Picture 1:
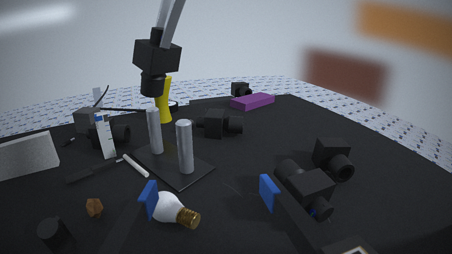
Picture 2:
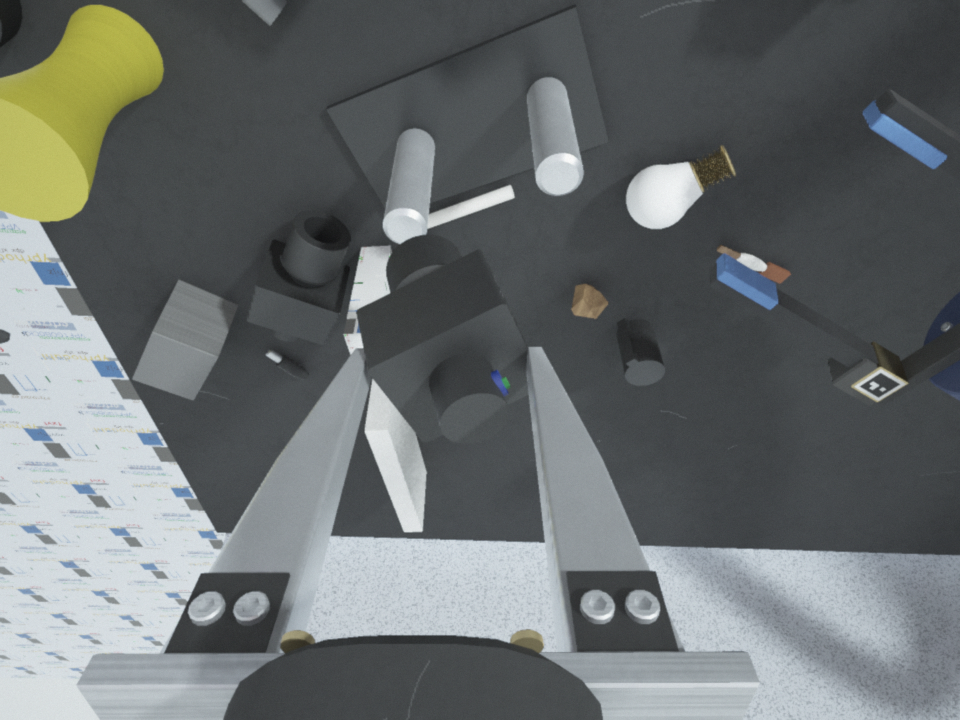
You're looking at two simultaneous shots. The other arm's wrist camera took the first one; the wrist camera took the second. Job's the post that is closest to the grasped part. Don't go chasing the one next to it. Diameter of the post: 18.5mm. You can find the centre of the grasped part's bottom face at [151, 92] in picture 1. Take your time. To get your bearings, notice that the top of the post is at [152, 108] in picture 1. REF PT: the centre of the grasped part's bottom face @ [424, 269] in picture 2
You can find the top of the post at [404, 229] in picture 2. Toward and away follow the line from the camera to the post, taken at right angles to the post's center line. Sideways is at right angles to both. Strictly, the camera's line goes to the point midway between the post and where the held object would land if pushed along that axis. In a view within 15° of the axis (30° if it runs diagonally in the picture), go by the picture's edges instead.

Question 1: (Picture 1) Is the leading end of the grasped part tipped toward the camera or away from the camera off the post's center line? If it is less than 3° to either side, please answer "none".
away

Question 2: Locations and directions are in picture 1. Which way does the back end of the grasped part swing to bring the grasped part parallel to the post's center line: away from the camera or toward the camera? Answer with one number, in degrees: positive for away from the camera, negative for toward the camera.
13

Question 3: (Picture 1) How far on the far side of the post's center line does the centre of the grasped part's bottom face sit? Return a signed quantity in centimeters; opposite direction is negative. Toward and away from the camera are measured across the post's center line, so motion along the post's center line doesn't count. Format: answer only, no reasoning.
-1.0

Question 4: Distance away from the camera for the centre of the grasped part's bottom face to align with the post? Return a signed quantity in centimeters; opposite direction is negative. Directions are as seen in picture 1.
1.0

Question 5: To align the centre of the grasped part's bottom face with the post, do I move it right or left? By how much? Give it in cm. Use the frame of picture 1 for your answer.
left, 0.1 cm
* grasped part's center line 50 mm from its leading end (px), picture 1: [156, 54]
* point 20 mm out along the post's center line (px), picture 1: [150, 94]
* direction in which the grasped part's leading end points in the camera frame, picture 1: [-0.26, 0.81, 0.52]
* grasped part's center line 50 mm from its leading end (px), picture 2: [451, 349]
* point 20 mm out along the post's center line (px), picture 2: [400, 260]
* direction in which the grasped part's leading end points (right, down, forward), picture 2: [-0.24, -0.64, 0.73]
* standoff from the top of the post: 2.5 cm
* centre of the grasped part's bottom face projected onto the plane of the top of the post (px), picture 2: [428, 230]
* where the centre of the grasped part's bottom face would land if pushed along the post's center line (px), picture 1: [153, 110]
